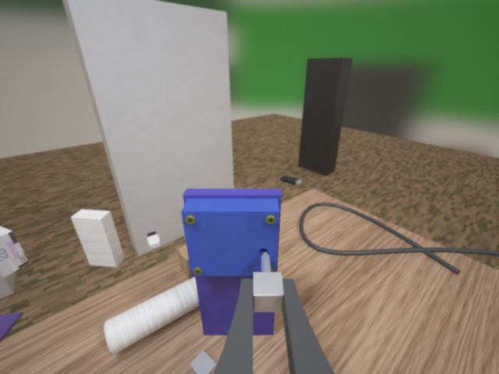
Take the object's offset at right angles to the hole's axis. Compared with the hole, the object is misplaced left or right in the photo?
Right
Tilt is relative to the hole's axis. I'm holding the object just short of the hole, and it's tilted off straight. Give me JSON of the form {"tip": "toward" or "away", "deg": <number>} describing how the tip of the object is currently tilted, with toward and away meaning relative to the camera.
{"tip": "toward", "deg": 5.5}
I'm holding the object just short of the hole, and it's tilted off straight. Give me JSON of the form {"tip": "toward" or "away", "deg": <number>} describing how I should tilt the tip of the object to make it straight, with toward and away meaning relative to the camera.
{"tip": "away", "deg": 5.5}
